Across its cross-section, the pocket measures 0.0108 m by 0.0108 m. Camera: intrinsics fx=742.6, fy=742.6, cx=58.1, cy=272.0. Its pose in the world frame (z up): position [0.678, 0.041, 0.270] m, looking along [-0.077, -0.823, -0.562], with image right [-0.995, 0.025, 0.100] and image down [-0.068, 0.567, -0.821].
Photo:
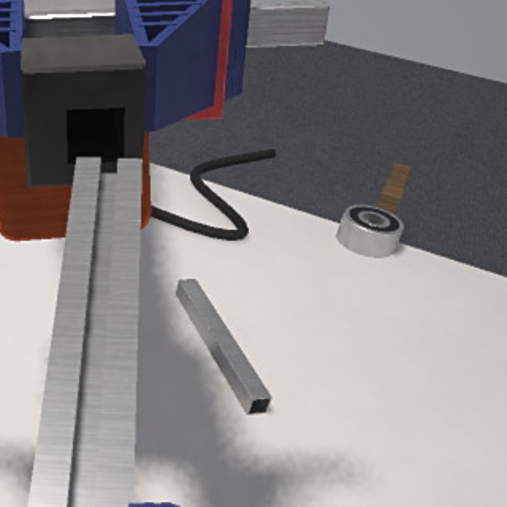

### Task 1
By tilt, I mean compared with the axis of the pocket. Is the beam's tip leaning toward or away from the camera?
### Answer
It's leaning toward the camera.

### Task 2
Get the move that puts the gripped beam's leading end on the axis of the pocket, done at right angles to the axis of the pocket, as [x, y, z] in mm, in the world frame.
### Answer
[0.1, 0.1, -1.8]

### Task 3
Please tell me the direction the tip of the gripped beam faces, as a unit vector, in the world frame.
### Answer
[-0.11, -0.98, 0.15]

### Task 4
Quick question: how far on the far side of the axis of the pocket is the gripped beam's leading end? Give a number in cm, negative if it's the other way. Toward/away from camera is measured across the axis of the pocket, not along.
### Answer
-0.16

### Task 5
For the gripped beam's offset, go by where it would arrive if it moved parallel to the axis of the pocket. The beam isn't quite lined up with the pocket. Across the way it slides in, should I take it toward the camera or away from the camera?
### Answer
away

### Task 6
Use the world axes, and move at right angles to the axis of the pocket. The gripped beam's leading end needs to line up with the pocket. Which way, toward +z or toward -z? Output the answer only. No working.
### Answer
-z

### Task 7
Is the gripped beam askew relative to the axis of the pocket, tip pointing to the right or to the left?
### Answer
right

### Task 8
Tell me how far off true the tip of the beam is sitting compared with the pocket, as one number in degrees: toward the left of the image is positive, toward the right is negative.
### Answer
-9°

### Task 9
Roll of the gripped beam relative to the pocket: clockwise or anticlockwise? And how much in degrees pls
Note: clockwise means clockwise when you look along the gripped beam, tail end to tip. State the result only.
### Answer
0 degrees

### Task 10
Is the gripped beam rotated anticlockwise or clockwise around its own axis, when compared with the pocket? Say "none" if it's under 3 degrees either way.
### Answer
none

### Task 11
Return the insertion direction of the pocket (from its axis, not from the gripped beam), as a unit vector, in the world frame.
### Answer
[0.00, -1.00, -0.05]

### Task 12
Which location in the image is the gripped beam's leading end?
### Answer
[109, 184]

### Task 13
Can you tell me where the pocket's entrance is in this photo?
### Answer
[95, 136]

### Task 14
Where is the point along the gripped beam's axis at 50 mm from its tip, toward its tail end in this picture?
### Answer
[87, 458]

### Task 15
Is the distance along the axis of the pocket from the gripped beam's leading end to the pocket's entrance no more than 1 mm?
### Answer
no

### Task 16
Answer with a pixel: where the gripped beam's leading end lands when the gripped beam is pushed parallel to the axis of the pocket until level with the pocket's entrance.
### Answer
[97, 127]

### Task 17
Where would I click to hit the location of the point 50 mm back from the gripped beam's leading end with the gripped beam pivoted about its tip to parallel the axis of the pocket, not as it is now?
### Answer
[152, 398]
